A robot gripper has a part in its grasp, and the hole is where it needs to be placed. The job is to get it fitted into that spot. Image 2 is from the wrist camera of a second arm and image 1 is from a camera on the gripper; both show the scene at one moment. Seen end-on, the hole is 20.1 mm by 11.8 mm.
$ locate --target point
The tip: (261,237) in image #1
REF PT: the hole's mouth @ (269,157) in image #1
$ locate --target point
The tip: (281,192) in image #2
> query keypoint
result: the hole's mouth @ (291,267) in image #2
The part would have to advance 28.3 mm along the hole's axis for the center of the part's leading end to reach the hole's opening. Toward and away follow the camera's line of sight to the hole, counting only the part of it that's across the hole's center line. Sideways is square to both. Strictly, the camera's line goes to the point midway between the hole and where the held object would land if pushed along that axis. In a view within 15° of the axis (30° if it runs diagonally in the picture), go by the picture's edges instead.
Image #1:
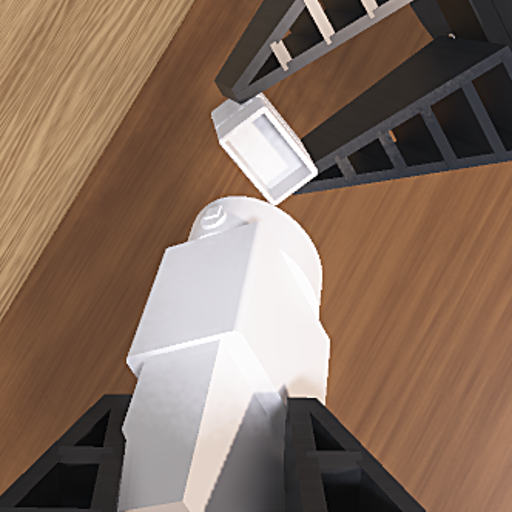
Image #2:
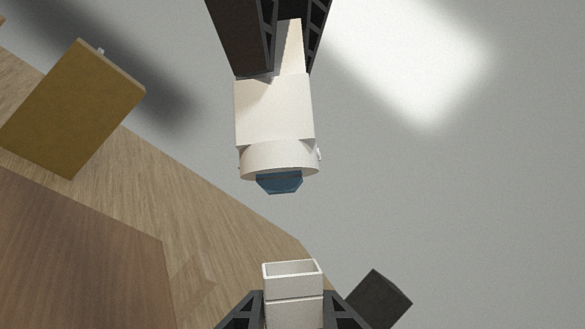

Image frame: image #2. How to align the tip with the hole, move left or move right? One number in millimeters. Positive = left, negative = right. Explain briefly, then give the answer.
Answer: Tip at (281,192), hole at (291,267)
Gap along the axis ≈ 28.3 mm
Pushed straight in, it lands at (283,258)
Its miss has a component of 7.1 px left
Scale that way ≈ 2.46 px/mm
Offset = 7.1 / 2.46 = 2.9 mm
Answer: -2.9

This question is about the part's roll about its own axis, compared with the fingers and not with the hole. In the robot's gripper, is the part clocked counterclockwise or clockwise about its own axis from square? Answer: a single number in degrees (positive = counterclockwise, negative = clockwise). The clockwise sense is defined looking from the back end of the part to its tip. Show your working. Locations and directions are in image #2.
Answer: Across its tip, its midline runs from (267,194) to (294,191)
Square in the fingers, that would run from (270,194) to (292,190)
So it's rolled about 28° counterclockwise
Answer: 28

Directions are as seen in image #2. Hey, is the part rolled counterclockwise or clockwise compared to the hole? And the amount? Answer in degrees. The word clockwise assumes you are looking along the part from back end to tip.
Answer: Clockwise, 11°

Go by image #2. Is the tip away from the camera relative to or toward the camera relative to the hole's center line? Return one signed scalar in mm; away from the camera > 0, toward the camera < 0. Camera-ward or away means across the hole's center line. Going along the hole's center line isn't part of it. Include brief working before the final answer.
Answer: Image #2: tip at (281,192), hole at (291,267)
Image #1: tip at (261,237), hole at (269,157)
Let g be the gap along the axis, d the offset away from image #2's camera, and s the offset to the right in image #2
s ≈ -2.9 mm
In image #2 it looks 29.5 mm out along the axis: 0.92 g + 0.4 d = 29.5
In image #1 it looks -8.4 mm across the axis (right is positive): -0.99 d - 0.15 s = -8.4
Solving: g = 28.2 mm, d = 8.9 mm
Answer: 8.9

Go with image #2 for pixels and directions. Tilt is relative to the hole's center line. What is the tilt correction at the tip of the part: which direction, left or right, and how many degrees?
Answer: Left, 2°

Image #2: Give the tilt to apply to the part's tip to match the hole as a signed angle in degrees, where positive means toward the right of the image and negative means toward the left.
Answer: -2°

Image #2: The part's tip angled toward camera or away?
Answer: toward

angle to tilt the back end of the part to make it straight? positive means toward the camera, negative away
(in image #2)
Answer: +20°
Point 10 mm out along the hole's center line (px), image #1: (276,173)
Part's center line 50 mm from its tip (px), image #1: (220,429)
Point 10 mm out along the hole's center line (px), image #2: (290,243)
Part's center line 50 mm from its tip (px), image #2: (272,81)
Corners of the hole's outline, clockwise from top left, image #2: (264,263), (312,259), (319,271), (266,276)
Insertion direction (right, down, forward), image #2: [0.03, 0.99, 0.12]
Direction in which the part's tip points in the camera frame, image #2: [0.08, 0.97, -0.22]
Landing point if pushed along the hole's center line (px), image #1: (244,185)

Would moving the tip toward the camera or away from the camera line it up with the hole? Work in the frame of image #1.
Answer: Toward

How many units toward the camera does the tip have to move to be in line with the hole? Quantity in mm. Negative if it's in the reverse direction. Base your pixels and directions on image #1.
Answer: 4.6
